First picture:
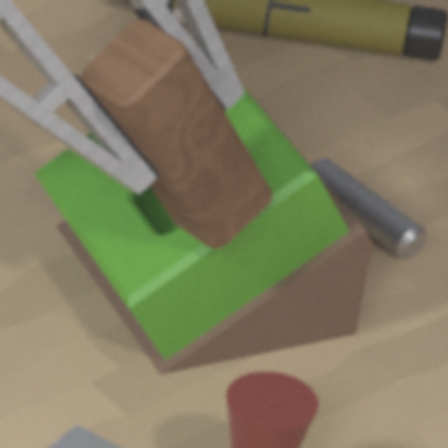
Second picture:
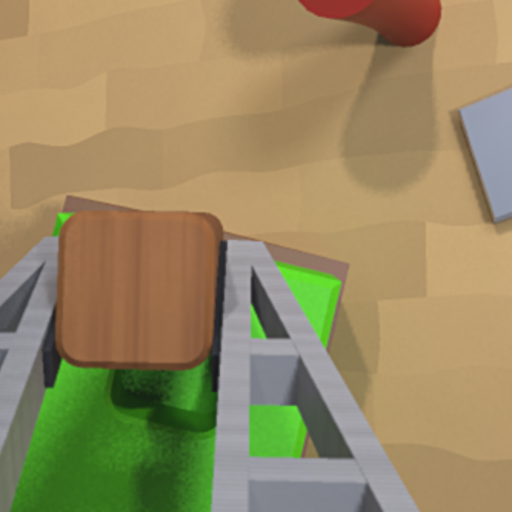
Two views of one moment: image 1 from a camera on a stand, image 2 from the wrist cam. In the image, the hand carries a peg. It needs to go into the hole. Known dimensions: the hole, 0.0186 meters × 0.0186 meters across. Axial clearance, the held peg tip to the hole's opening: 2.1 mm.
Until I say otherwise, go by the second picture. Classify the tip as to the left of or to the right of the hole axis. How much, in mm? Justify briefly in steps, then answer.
Tip at (167, 267), hole at (174, 368)
Gap along the axis ≈ 2.1 mm
Pushed straight in, it lands at (168, 266)
Its miss has a component of 6.7 px to the left
Scale that way ≈ 6.15 px/mm
Offset = 6.7 / 6.15 = 1.1 mm
So: 1.1 mm left

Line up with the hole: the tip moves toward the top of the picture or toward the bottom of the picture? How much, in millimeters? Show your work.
Tip at (167, 267), hole at (174, 368)
Gap along the axis ≈ 2.1 mm
Pushed straight in, it lands at (168, 266)
Its miss has a component of 101.7 px toward the top of the picture
Scale that way ≈ 6.2 px/mm
Offset = 101.7 / 6.2 = 16.4 mm
So: 16.4 mm down

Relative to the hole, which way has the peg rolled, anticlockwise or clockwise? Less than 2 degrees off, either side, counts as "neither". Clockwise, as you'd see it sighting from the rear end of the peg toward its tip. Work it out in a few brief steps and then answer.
Across its tip, its midline runs from (165, 318) to (168, 217)
Matched to the hole, that would run from (155, 316) to (179, 218)
So it's rolled about 12° anticlockwise
So: Anticlockwise

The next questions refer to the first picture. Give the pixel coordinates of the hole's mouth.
(178, 189)

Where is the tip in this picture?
(224, 209)

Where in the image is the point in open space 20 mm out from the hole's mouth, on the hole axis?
(141, 130)

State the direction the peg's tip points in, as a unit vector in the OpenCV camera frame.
[0.48, 0.52, 0.71]

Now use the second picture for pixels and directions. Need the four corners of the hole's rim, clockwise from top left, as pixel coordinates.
(132, 298), (243, 325), (216, 438), (104, 411)

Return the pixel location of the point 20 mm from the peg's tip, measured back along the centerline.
(156, 275)

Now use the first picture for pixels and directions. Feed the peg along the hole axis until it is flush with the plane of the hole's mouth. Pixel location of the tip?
(228, 215)
